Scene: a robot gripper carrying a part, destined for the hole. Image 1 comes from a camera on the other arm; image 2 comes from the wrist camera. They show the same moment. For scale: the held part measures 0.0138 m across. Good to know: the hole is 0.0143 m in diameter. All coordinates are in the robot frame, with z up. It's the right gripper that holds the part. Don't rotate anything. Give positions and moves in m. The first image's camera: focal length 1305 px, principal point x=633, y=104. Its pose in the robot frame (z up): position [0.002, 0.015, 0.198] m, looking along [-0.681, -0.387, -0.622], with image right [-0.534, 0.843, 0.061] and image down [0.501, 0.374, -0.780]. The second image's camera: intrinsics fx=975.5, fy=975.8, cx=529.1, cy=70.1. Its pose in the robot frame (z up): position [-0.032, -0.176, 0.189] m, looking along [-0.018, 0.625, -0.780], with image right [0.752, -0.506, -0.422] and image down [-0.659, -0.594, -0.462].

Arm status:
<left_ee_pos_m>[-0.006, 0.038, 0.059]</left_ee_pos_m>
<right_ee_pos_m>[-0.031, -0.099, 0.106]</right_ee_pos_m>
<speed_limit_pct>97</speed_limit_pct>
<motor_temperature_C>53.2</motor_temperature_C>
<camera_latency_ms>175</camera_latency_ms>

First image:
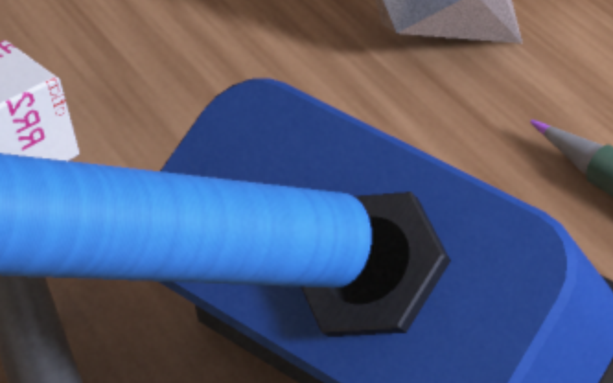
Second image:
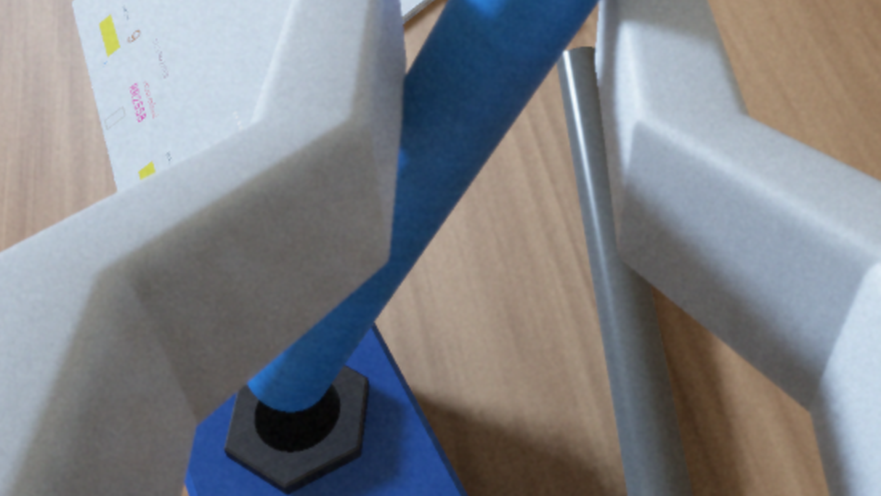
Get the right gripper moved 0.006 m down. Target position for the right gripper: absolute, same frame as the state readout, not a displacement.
[-0.031, -0.099, 0.100]
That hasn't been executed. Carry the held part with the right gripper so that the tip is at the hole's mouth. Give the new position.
[-0.037, -0.100, 0.096]
